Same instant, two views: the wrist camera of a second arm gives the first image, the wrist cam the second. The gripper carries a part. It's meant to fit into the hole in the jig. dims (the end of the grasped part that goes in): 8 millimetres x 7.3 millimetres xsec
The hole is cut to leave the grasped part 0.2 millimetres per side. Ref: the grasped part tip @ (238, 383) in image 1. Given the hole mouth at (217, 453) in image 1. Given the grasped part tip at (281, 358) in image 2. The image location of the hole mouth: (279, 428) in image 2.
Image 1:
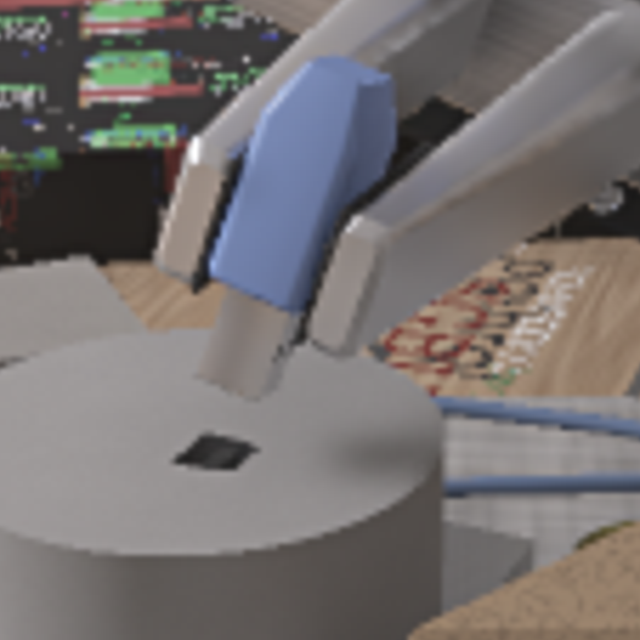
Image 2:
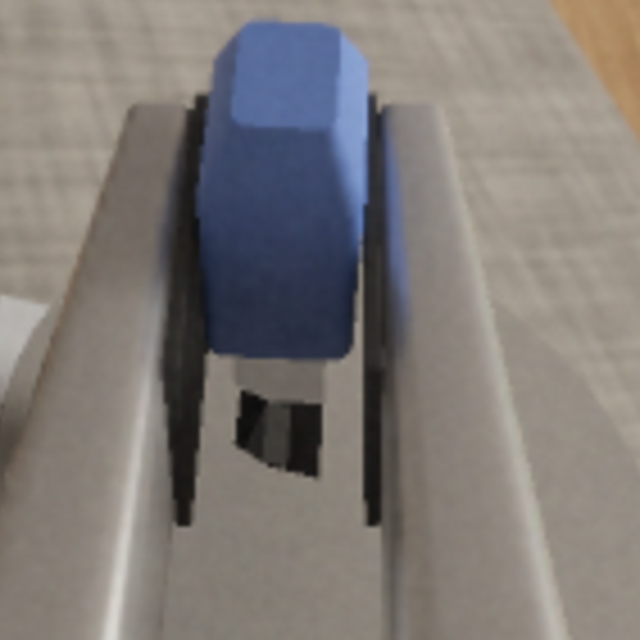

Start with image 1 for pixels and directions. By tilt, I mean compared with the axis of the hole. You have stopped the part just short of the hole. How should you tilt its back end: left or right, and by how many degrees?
Left, 20°
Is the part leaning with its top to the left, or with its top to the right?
Top to the right
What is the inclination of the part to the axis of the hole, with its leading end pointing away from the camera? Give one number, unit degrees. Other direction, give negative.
-3
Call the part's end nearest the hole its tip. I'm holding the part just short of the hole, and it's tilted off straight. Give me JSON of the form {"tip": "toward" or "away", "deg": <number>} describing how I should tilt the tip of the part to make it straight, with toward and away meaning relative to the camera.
{"tip": "away", "deg": 3}
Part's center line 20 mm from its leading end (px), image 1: (297, 217)
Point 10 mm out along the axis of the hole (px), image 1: (215, 372)
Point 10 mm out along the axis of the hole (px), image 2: (316, 352)
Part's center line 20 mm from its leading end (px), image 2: (284, 217)
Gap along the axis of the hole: 0.9 cm
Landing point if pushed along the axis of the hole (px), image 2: (250, 426)
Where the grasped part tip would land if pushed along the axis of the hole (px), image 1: (240, 455)
